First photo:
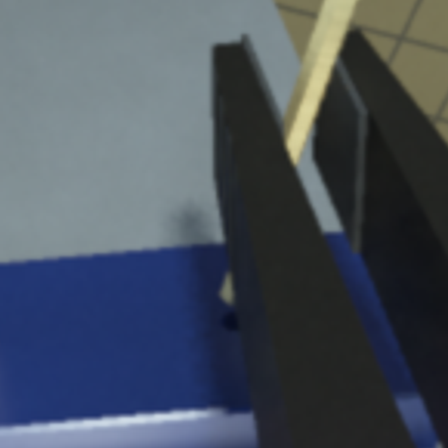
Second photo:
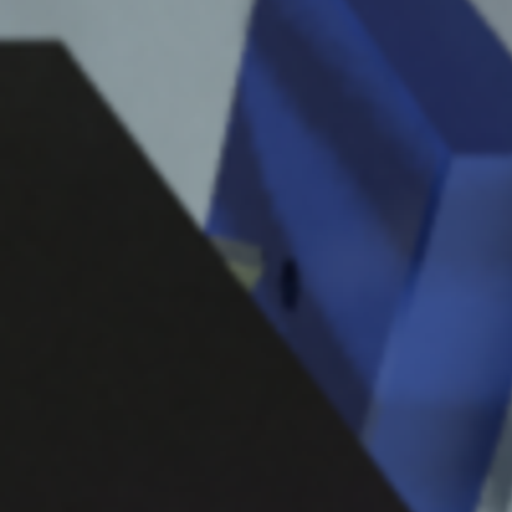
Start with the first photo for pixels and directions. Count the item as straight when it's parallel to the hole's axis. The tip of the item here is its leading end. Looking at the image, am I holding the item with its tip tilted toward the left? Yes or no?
Yes

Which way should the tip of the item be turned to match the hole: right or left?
Right

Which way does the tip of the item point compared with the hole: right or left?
Left

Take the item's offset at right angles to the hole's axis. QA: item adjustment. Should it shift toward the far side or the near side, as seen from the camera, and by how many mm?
Near side, 1.6 mm

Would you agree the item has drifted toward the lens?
No
